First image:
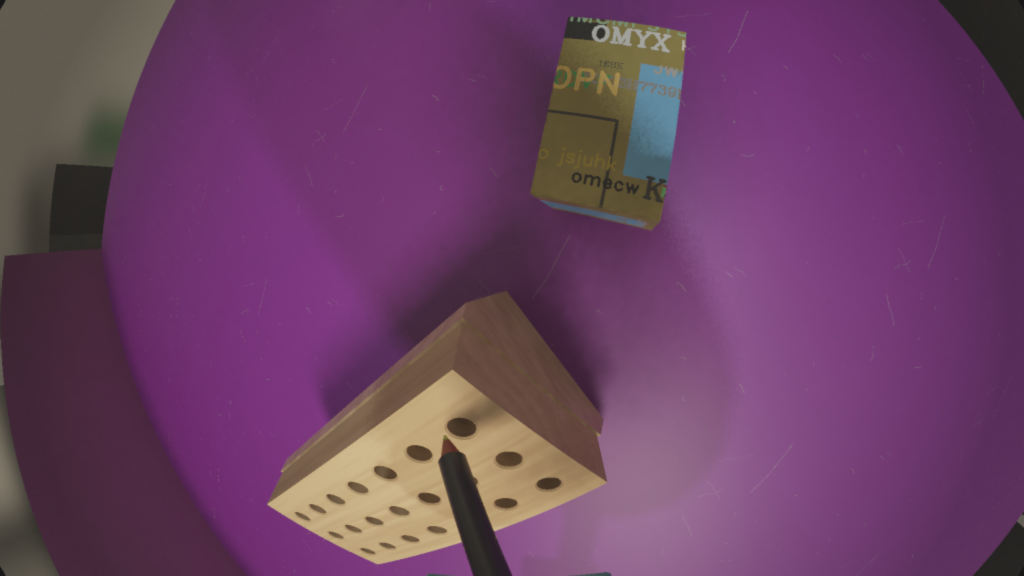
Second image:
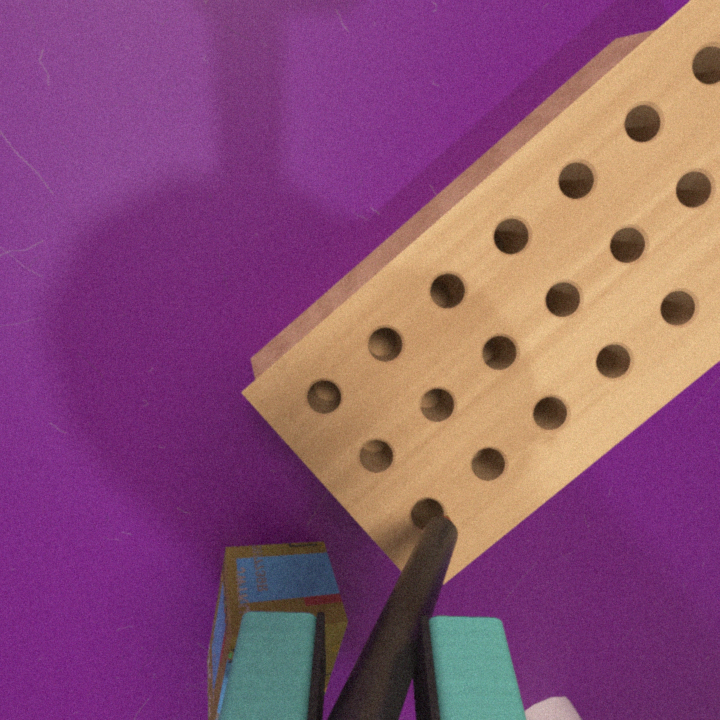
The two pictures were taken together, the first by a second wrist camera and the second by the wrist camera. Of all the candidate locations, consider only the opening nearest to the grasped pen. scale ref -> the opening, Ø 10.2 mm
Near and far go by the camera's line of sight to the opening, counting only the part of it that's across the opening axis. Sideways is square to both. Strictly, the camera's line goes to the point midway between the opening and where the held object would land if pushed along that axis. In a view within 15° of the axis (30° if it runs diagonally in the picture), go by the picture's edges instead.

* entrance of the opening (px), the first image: (461, 429)
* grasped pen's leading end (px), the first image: (444, 435)
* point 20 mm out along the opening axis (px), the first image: (454, 476)
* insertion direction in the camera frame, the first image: [0.00, -0.44, 0.90]
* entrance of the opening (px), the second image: (427, 515)
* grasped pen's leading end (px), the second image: (447, 516)
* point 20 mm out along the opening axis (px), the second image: (439, 548)
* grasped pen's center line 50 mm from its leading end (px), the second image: (406, 617)
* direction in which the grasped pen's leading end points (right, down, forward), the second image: [0.34, -0.08, 0.94]
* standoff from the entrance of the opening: 0.26 cm
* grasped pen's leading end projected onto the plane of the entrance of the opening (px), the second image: (446, 513)
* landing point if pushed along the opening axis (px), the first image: (445, 430)
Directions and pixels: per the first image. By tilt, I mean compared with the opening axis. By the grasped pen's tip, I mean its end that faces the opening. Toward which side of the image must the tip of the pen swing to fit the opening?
Right
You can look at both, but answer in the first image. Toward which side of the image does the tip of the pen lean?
Left
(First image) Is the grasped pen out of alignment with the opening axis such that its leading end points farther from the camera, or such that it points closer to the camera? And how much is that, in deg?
farther, 5°
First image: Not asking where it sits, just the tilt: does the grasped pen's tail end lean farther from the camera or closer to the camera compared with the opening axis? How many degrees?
closer, 5°
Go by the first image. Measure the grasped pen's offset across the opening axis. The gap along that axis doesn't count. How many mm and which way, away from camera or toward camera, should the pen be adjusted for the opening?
2.1 mm toward the camera.
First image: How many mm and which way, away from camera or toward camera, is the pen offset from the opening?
2.1 mm away from the camera.
